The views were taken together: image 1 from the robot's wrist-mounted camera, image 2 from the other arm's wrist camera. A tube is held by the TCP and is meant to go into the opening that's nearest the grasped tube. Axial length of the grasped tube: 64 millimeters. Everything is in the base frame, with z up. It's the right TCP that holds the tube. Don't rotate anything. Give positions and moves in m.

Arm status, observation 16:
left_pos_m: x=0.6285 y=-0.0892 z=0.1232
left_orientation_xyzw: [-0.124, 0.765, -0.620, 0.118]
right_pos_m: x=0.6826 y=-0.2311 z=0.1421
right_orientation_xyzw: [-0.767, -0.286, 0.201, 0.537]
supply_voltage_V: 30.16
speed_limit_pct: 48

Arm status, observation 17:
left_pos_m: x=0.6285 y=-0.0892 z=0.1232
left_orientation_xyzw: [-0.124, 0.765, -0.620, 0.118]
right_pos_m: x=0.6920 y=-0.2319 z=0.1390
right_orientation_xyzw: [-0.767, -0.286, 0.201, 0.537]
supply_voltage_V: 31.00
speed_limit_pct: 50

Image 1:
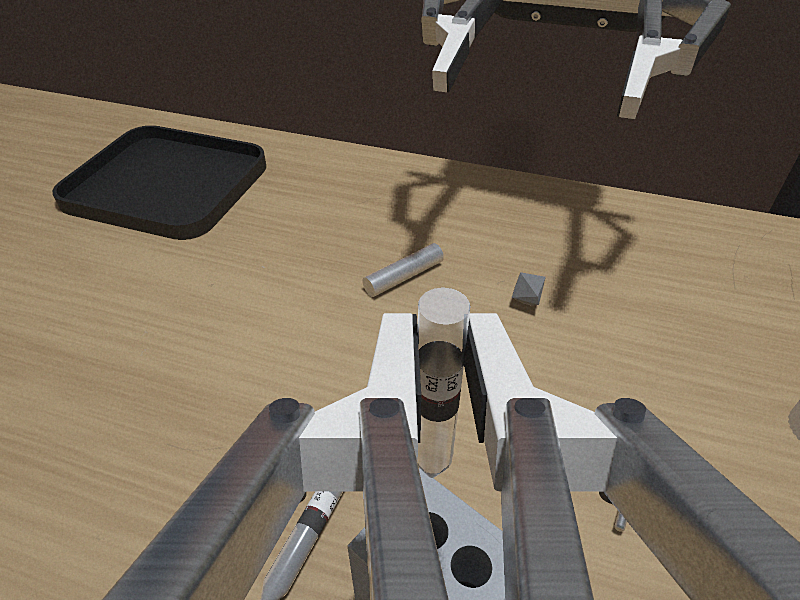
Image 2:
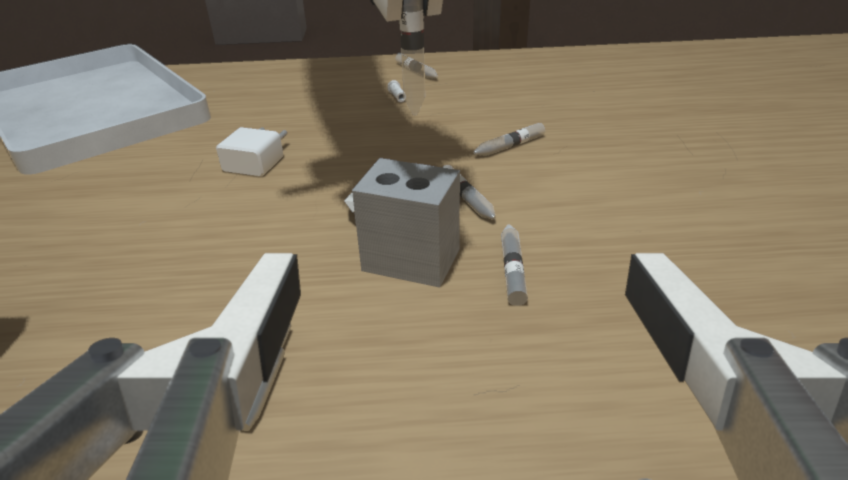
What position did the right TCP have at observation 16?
x=0.6826 y=-0.2311 z=0.1421
